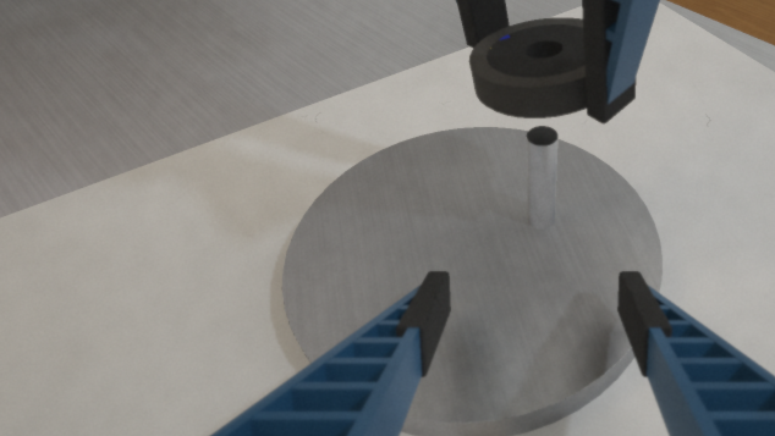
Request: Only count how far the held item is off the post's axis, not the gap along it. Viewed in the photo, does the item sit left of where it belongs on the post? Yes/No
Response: No
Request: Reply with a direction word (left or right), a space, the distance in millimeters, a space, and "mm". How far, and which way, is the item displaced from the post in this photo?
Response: right 1.3 mm
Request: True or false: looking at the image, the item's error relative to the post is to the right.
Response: True
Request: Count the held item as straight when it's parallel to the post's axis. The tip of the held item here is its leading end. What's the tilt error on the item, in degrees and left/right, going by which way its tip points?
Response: 7° right
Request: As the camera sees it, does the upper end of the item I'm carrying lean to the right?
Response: No
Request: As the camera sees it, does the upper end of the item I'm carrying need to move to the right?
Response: Yes
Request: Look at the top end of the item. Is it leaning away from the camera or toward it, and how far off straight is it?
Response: Away from the camera, 7 degrees
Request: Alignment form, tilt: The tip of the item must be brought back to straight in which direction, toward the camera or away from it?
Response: The tip must be brought back 7° away from the camera.
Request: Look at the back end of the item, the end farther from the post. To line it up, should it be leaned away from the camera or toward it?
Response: Toward it
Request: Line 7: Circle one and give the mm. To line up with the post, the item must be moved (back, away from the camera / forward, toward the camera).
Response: Forward, toward the camera, 1.4 mm
